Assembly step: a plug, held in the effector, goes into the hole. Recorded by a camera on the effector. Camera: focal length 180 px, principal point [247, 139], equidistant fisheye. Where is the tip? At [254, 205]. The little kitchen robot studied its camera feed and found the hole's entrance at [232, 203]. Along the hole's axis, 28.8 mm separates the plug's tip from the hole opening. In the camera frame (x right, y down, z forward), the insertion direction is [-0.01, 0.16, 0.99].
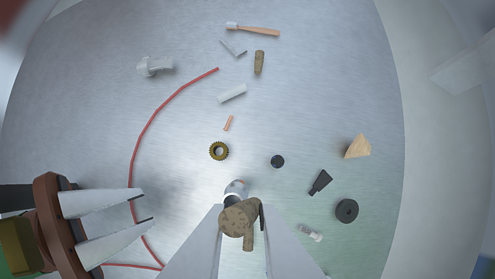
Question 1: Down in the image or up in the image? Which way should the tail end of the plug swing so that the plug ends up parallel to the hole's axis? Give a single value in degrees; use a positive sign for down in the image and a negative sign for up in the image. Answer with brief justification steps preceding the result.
Tip at [254, 205]
30 mm back along its center line: [241, 215]
If it were straight, that would be at [256, 215]
The difference has a component of 1.0 px down in the image
At about 1.6 px/mm, that's 1.0 / 1.6 = 0.6 mm
Its tail end leans asin(0.6 / 30) = 1° that way, so its tip points up in the image
Answer: -1

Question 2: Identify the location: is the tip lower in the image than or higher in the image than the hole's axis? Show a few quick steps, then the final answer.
Tip at [254, 205], hole at [232, 203]
Gap along the axis ≈ 28.8 mm
Pushed straight in, it lands at [252, 198]
Its miss has a component of 4.8 px up in the image
Scale that way ≈ 1.07 px/mm
Offset = 4.8 / 1.07 = 4.5 mm
Answer: higher

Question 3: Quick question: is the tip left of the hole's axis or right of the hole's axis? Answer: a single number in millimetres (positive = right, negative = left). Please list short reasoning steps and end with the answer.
Tip at [254, 205], hole at [232, 203]
Gap along the axis ≈ 28.8 mm
Pushed straight in, it lands at [252, 198]
Its miss has a component of 20.6 px right
Scale that way ≈ 1.11 px/mm
Offset = 20.6 / 1.11 = 18.6 mm
Answer: 18.6

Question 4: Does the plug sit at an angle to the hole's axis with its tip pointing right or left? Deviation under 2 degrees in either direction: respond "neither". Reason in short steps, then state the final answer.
Tip at [254, 205]
30 mm back along its center line: [241, 215]
If it were straight, that would be at [256, 215]
The difference has a component of 14.5 px left
At about 1.7 px/mm, that's 14.5 / 1.7 = 8.5 mm
Its tail end leans asin(8.5 / 30) = 16° that way, so its tip points right
Answer: right

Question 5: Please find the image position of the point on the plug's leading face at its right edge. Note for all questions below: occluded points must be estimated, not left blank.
[262, 205]

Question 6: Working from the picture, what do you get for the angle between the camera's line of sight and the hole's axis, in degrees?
12 degrees

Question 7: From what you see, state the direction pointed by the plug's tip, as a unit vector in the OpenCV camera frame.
[0.28, 0.14, 0.95]
